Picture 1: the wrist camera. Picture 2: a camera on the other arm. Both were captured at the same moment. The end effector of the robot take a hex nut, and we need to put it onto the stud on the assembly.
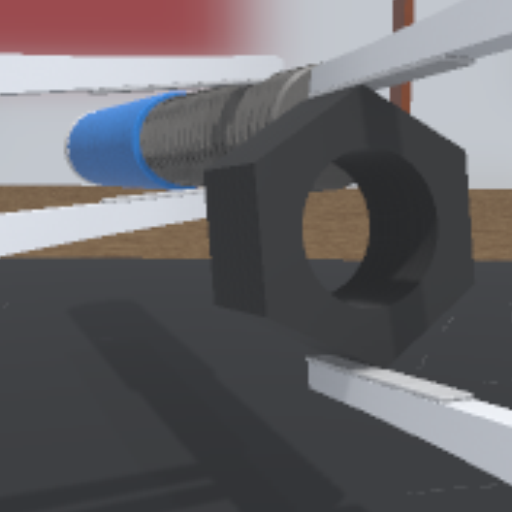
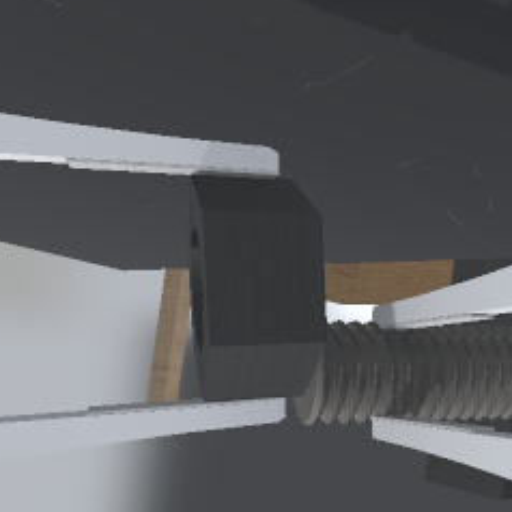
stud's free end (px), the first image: x=330, y=127
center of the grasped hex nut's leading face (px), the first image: x=310, y=227
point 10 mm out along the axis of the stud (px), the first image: x=360, y=124
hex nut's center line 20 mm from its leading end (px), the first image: x=372, y=228
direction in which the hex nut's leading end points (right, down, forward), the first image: [-0.49, 0.00, 0.87]
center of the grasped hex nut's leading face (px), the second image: x=299, y=288
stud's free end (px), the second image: x=303, y=372
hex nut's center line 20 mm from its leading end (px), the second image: x=199, y=289
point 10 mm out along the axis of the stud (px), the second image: x=257, y=372
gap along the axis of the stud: 2.7 mm
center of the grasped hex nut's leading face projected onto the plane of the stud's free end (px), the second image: x=311, y=289
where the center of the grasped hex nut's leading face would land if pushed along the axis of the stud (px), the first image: x=302, y=226

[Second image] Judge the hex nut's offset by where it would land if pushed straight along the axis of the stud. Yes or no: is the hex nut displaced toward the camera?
Yes

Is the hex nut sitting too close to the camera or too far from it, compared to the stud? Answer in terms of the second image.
Too close

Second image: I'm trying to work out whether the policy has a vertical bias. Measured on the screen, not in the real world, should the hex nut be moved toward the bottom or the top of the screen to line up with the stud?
Bottom

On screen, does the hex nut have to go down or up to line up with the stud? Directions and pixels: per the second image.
Down

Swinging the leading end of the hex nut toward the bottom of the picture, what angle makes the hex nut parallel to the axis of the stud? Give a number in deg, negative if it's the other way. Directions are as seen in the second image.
3

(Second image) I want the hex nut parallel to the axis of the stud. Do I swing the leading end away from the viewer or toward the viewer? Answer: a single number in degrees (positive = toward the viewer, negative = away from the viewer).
0
